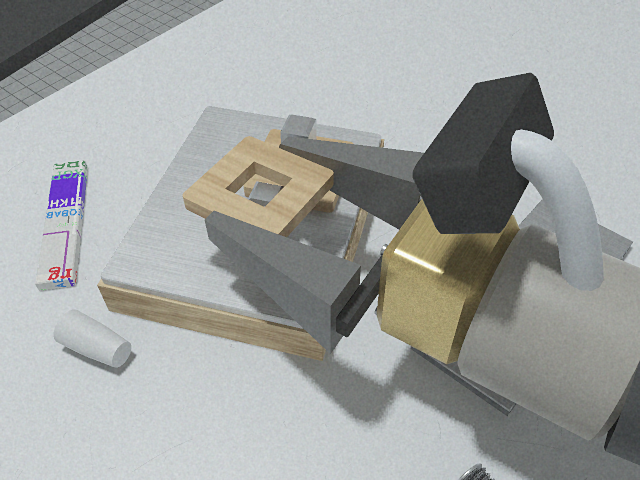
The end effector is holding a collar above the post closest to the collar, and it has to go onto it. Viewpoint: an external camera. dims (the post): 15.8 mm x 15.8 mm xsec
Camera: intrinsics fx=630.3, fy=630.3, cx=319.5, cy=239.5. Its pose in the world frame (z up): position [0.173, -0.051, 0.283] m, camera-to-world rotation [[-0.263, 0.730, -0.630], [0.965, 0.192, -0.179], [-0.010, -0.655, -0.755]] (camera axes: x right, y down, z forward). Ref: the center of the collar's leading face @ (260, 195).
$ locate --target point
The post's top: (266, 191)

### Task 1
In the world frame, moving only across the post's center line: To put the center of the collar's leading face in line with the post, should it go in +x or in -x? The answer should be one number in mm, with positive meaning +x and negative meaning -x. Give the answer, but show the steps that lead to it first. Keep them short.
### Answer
Move right ≈ 2.9 mm, along [-0.39, 0.92, 0.00]
Move away from the camera ≈ 2.9 mm, along [-0.92, -0.39, 0.00]
x: 2.9 × -0.39 + 2.9 × -0.92 = -3.8 mm
=> -3.8
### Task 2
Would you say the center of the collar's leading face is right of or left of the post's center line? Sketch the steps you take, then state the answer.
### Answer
Bottom at (260, 195), post at (266, 191)
Gap along the axis ≈ 0.7 mm
Pushed straight on, it lands at (260, 196)
Its miss has a component of 6.0 px left
Scale that way ≈ 2.07 px/mm
Offset = 6.0 / 2.07 = 2.9 mm
=> left
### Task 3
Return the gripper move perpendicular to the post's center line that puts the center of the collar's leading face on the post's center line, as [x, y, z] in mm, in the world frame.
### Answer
[-3.8, 1.5, 0.0]
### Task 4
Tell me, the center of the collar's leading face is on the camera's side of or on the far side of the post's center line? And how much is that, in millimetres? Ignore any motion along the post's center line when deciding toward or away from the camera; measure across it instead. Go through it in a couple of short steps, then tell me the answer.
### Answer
Bottom at (260, 195), post at (266, 191)
Gap along the axis ≈ 0.7 mm
Pushed straight on, it lands at (260, 196)
Its miss has a component of 4.3 px towards the camera
Scale that way ≈ 1.45 px/mm
Offset = 4.3 / 1.45 = 3.0 mm
=> camera's side, 3.0 mm
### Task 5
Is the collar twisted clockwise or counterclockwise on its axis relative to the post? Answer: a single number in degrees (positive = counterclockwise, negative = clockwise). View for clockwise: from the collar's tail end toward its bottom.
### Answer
-17
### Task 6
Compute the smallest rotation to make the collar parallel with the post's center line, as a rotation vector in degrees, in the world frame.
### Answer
[0, 1, 0]
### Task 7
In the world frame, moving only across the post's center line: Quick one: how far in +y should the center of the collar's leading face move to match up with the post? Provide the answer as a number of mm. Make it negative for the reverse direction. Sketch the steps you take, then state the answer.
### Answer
Move right ≈ 2.9 mm, along [-0.39, 0.92, 0.00]
Move away from the camera ≈ 2.9 mm, along [-0.92, -0.39, 0.00]
y: 2.9 × 0.92 + 2.9 × -0.39 = 1.5 mm
=> 1.5
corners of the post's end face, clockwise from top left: (258, 181), (281, 185), (273, 202), (250, 198)
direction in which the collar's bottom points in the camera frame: [0.01, 0.67, 0.75]
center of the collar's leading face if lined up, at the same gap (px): (266, 190)
